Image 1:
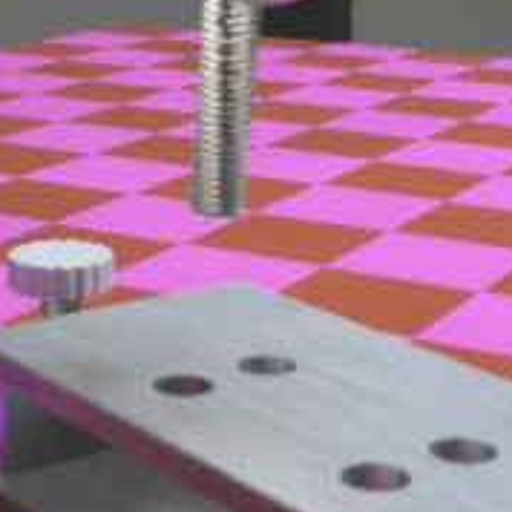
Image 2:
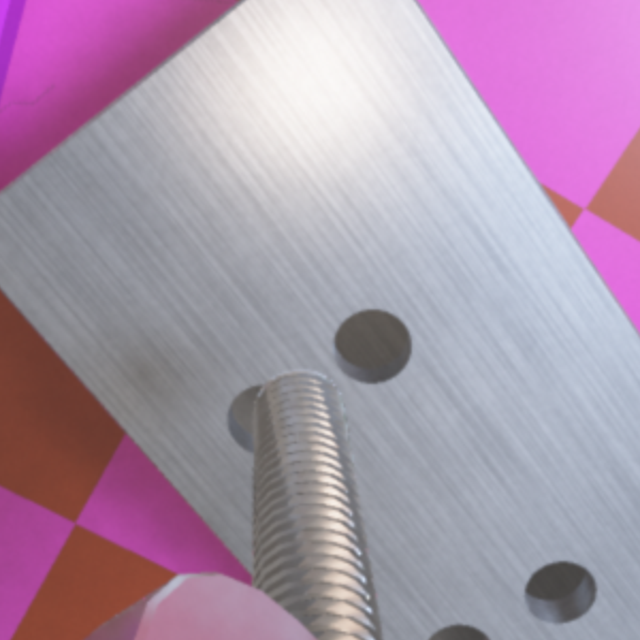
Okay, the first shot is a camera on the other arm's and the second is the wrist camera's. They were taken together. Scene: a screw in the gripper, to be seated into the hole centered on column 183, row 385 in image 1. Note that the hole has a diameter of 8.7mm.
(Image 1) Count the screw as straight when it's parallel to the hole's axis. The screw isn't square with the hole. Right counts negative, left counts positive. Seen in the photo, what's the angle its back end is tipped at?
-3°

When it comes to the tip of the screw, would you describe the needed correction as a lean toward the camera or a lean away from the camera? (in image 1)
Toward

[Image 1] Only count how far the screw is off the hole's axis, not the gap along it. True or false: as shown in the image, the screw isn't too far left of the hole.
True

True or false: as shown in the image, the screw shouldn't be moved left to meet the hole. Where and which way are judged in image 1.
False

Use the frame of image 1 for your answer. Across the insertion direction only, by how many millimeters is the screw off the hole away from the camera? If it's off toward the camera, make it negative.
+11.0 mm

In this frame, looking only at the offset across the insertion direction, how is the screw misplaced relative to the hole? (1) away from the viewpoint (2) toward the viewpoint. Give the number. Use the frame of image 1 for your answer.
1
